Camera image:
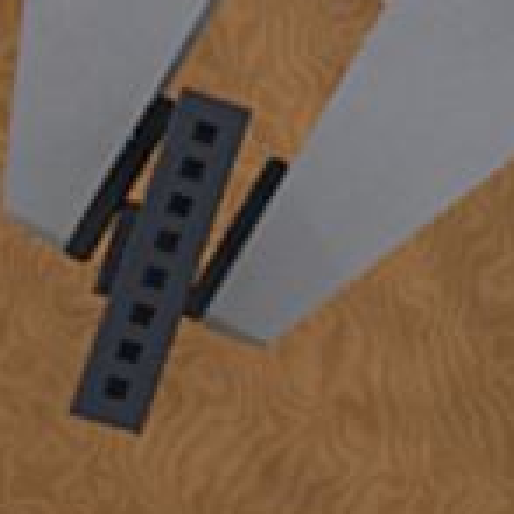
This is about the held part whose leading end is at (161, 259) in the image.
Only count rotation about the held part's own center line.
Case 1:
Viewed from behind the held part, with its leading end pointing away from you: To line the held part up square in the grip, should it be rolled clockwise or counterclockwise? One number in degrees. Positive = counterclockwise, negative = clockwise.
11
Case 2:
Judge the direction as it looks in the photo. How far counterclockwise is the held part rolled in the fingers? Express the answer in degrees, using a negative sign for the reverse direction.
11
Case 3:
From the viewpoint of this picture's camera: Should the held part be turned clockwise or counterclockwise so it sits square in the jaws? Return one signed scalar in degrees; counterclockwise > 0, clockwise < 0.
-11
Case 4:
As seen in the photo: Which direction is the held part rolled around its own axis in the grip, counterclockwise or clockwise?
counterclockwise
